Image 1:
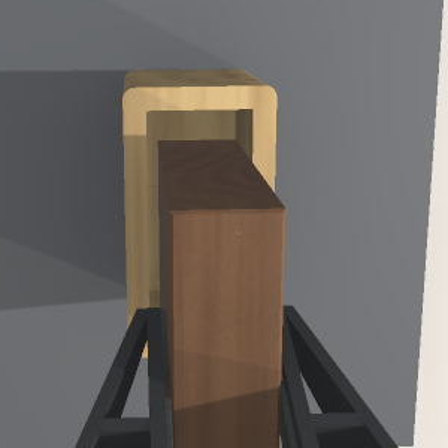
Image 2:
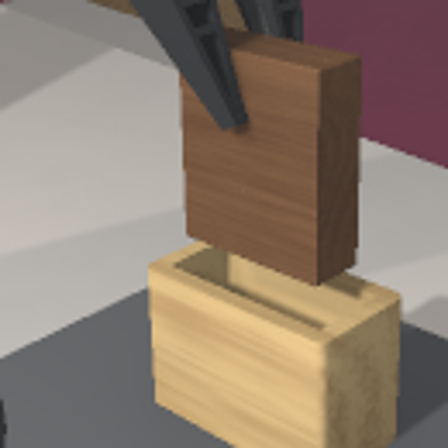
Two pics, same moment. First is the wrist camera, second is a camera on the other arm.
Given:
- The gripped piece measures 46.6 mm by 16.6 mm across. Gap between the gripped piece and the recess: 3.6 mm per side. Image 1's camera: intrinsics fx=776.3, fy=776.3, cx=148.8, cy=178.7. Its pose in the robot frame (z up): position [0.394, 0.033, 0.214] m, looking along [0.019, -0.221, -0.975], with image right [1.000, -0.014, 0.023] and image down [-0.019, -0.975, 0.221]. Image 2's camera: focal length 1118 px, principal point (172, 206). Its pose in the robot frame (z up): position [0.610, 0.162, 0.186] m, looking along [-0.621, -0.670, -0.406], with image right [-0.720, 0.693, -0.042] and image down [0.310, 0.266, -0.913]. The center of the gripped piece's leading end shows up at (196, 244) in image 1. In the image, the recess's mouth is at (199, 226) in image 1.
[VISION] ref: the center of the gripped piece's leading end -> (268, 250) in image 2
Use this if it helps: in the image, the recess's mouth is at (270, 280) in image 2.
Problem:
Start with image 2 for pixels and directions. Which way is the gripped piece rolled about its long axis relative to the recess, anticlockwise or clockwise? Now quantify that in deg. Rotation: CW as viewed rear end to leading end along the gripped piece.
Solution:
0 degrees

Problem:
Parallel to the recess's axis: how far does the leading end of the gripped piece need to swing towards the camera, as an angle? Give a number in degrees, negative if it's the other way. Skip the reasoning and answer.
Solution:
0

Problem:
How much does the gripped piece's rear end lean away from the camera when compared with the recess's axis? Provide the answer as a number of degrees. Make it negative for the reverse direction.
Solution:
0

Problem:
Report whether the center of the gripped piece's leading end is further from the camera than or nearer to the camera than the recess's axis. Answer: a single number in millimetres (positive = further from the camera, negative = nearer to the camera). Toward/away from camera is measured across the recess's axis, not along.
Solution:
2

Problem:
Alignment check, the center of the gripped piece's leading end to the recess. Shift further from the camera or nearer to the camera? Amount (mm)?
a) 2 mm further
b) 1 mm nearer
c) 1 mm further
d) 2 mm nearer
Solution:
d

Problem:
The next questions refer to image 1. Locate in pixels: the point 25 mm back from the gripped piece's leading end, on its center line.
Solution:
(207, 285)

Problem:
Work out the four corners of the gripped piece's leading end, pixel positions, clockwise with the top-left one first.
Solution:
(160, 142), (233, 141), (231, 339), (162, 341)

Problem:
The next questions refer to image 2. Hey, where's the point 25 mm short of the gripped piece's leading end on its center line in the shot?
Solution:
(267, 164)

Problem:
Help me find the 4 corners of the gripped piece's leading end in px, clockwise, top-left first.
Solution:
(188, 236), (227, 219), (354, 266), (316, 287)

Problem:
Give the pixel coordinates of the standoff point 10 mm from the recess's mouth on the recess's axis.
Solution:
(269, 246)

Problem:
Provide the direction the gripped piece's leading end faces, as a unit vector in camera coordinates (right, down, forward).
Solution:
[0.04, 0.92, 0.40]

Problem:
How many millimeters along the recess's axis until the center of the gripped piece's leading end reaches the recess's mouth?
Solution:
8 mm

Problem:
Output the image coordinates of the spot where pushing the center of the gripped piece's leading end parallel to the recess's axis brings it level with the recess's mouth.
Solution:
(268, 276)

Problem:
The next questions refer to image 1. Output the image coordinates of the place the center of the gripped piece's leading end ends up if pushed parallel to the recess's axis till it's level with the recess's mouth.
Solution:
(193, 234)

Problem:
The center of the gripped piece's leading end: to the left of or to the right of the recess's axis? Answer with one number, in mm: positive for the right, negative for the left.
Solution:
-2

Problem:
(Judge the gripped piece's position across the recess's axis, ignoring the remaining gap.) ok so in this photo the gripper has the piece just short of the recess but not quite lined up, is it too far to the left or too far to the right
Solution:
too far to the left
